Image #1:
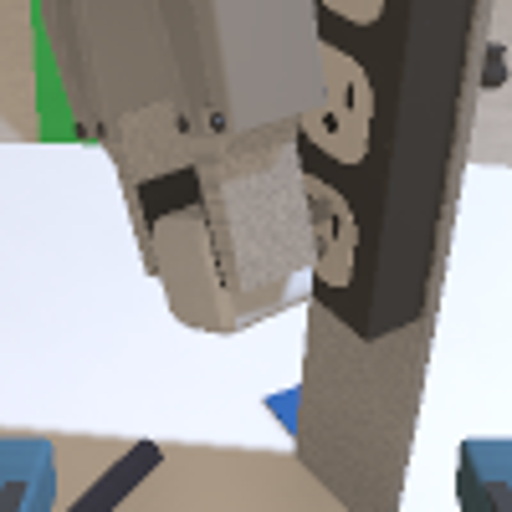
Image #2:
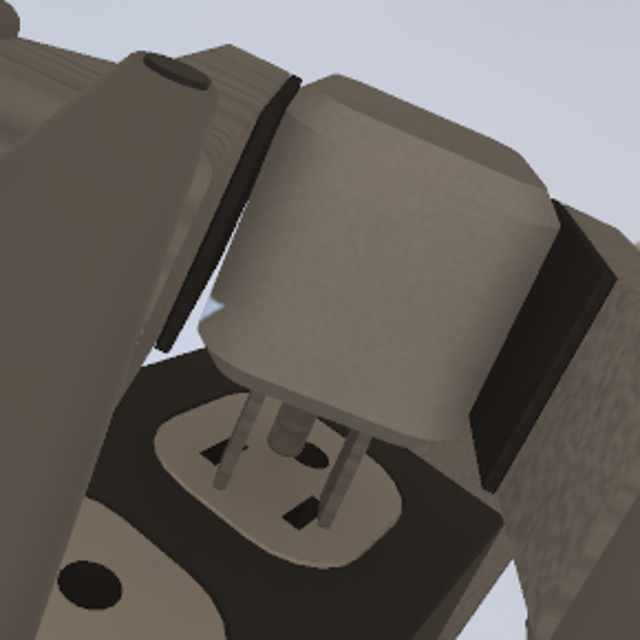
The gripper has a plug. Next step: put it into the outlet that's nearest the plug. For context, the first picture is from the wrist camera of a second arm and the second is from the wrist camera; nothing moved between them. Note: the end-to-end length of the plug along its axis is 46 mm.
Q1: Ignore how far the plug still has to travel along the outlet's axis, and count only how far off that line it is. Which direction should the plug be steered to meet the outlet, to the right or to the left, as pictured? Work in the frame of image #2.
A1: It should be steered to the right.
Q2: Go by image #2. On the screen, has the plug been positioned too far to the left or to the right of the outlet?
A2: It has been positioned too far to the left.
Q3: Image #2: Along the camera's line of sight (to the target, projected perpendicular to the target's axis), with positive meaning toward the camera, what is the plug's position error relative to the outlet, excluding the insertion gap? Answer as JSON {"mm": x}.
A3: {"mm": 2.4}
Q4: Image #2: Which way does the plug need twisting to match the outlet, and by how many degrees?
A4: Clockwise, 27°
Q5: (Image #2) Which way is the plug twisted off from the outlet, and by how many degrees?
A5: Counterclockwise, 27°
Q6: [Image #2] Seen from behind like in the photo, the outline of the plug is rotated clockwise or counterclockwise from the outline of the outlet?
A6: counterclockwise
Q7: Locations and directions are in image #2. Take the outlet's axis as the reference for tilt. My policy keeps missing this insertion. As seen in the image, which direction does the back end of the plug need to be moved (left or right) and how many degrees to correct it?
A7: Right, 2 degrees
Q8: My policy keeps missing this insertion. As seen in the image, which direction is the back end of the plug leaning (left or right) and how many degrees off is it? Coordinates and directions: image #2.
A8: Left, 2 degrees
